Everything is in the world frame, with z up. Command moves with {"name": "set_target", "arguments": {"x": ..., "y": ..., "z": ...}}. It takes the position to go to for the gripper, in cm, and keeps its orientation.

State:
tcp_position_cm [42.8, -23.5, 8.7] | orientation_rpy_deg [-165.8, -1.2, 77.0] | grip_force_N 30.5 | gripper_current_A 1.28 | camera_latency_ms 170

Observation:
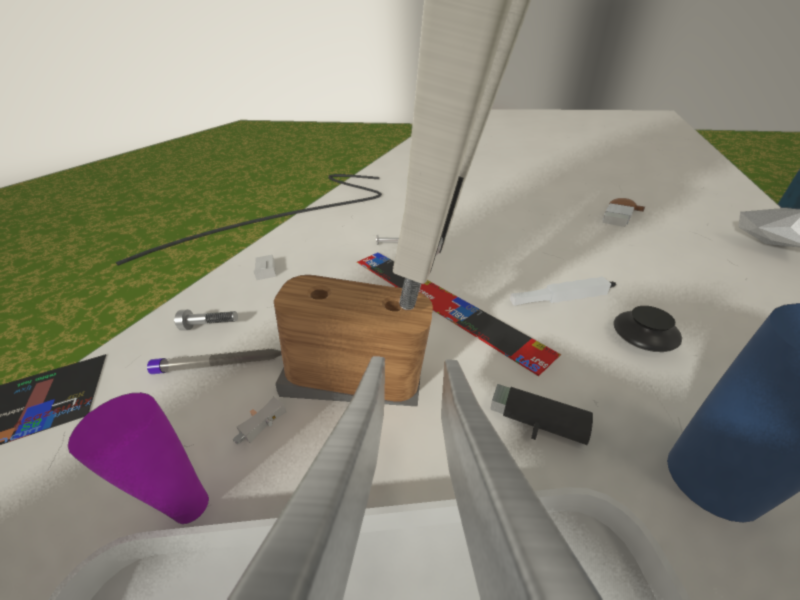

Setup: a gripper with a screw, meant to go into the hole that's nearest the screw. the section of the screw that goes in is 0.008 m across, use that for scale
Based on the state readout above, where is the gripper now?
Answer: [42.8, -23.5, 8.7]
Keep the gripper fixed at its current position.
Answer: {"name": "set_target", "arguments": {"x": 42.8, "y": -23.5, "z": 8.7}}
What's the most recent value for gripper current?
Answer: 1.28 A
